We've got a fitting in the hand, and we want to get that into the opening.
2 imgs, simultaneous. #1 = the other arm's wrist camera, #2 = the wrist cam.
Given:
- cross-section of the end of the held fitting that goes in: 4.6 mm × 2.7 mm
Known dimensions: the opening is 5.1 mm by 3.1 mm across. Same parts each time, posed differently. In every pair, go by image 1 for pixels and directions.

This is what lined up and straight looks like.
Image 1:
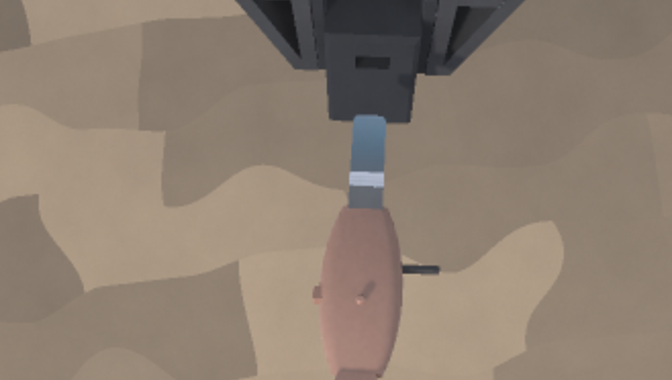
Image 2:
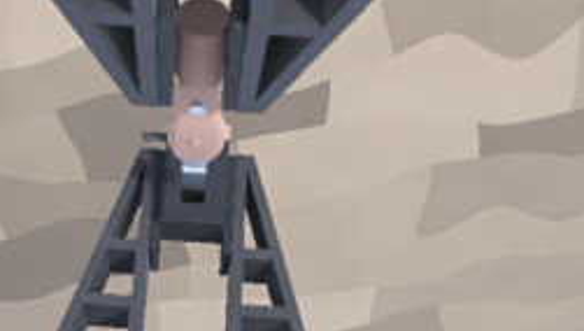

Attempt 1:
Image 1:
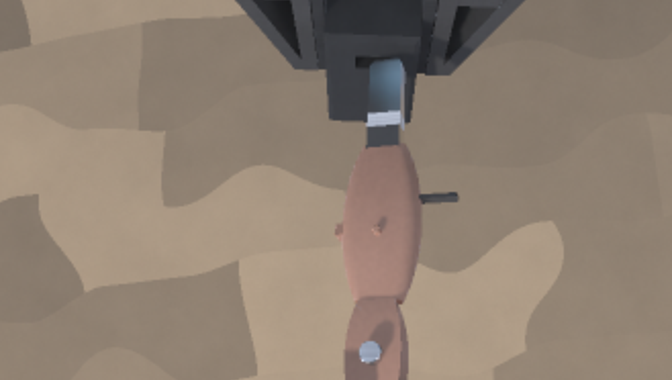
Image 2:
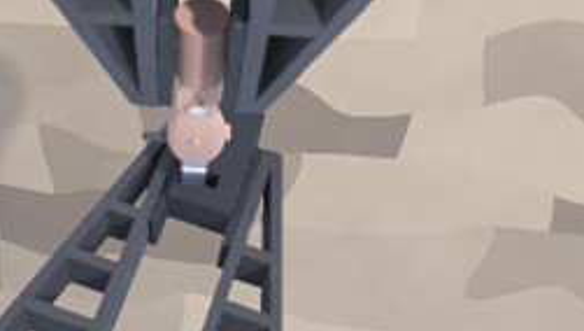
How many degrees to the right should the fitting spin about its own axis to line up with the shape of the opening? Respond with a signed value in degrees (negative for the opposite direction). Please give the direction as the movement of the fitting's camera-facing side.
15

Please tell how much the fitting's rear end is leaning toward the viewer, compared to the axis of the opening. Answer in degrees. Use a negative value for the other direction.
0

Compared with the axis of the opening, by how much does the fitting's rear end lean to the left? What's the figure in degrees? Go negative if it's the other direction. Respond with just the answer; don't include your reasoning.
0

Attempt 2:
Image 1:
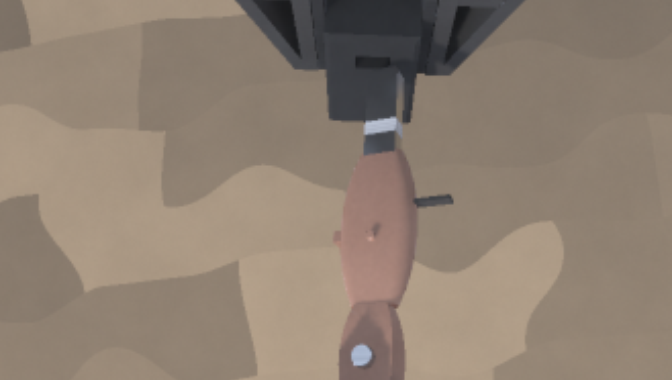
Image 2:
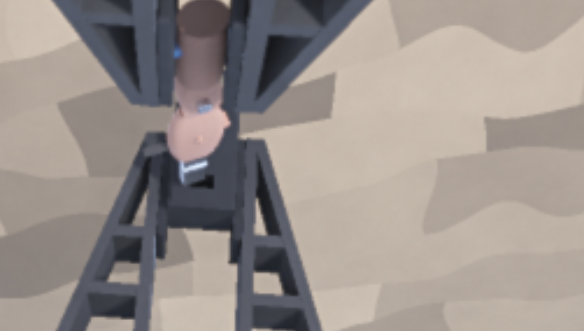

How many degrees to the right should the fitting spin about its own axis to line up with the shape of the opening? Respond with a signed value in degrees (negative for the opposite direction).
23

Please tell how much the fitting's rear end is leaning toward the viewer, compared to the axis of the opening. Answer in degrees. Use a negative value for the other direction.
1

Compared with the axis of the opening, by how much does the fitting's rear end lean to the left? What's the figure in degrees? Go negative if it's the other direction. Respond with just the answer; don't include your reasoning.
0
